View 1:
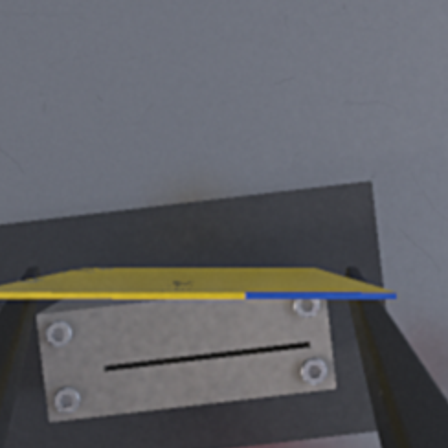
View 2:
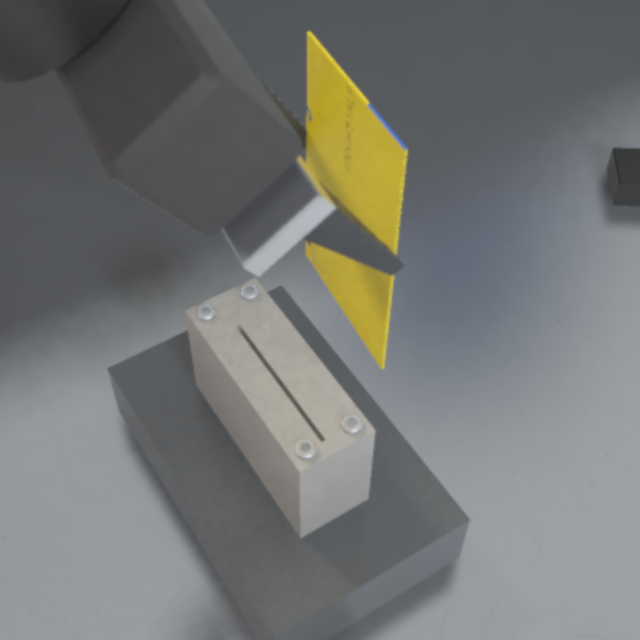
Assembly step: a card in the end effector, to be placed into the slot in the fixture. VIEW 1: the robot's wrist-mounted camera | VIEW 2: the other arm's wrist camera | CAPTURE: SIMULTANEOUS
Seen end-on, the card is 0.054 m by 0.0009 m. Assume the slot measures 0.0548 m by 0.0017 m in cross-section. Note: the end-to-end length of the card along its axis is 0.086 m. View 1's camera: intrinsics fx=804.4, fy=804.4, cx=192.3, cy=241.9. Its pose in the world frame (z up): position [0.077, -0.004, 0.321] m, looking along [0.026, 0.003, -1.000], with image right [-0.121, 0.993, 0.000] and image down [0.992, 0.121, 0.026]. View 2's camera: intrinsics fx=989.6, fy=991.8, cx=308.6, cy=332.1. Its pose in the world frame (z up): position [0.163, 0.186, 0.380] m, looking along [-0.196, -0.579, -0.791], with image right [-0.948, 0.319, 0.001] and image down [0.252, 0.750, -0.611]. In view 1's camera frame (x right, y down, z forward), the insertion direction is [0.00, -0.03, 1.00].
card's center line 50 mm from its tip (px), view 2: (348, 192)
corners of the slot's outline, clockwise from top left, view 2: (236, 328), (241, 326), (324, 438), (320, 440)
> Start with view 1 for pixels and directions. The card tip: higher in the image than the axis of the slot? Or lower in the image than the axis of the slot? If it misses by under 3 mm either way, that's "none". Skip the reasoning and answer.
higher
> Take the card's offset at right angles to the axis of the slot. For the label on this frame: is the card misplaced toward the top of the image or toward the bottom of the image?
Top
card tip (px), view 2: (342, 309)
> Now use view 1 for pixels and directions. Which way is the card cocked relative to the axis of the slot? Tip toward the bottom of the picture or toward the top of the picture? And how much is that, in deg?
down, 1°
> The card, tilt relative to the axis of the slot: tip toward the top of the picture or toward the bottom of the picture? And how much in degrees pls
down, 1°
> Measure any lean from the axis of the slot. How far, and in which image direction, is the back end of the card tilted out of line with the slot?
2° to the left
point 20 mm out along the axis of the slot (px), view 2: (277, 344)
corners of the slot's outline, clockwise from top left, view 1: (106, 365), (307, 341), (308, 347), (106, 371)
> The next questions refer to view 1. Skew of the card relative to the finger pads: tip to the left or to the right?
right
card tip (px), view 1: (199, 269)
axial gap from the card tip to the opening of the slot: 22.5 mm
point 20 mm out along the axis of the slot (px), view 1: (208, 370)
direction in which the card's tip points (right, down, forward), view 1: [0.03, 0.00, 1.00]
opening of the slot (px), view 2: (279, 381)
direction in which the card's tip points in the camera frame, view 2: [-0.01, 0.64, 0.77]
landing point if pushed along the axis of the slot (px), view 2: (341, 350)
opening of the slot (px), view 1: (207, 356)
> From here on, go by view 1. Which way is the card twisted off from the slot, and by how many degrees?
Clockwise, 7°
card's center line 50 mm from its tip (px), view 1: (192, 280)
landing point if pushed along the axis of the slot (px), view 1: (198, 264)
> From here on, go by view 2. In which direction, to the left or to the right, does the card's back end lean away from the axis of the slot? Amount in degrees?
0°
